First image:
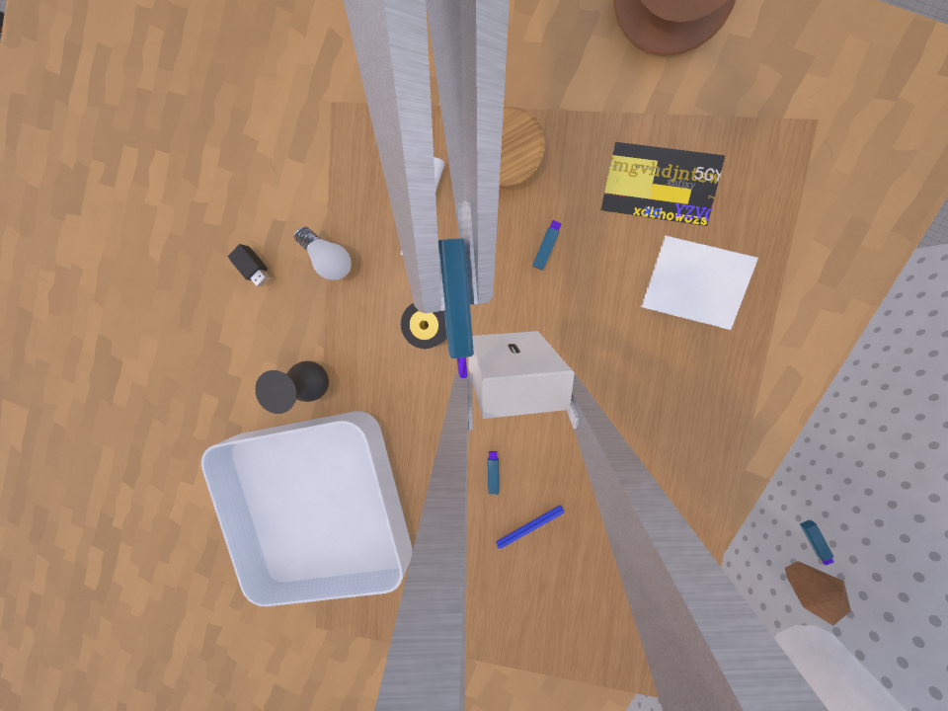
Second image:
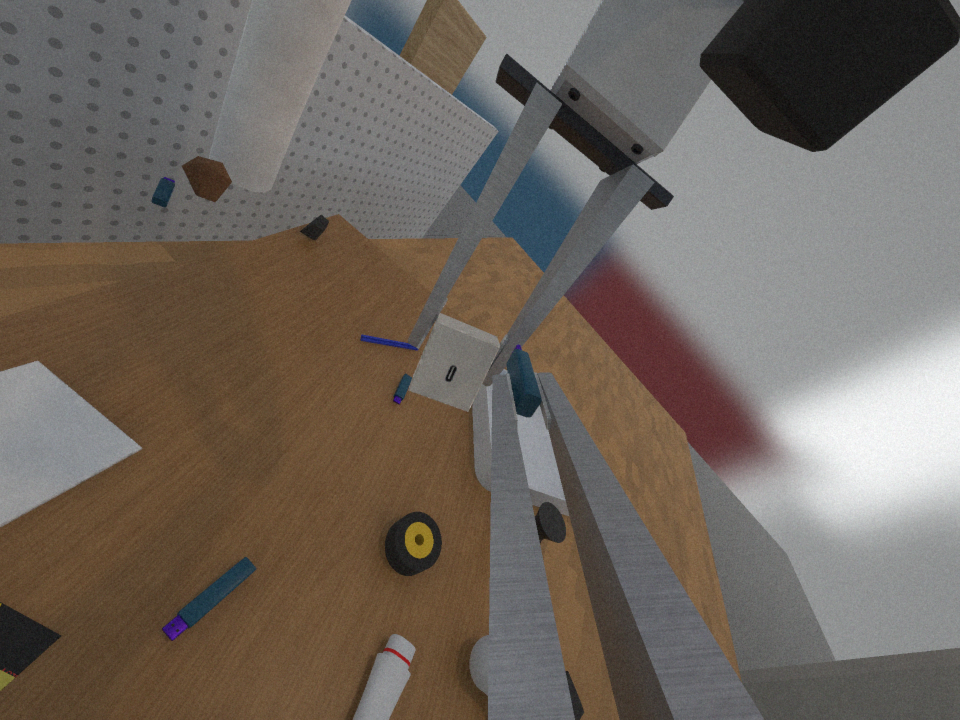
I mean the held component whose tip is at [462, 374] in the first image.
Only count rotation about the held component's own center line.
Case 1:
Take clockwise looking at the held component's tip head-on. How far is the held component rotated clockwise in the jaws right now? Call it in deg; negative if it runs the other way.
-26
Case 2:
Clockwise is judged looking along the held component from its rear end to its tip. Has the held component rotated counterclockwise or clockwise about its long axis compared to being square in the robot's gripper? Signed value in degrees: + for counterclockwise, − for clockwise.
-26
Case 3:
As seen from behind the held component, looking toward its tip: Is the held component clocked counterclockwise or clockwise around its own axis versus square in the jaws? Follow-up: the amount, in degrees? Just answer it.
Clockwise, 26°
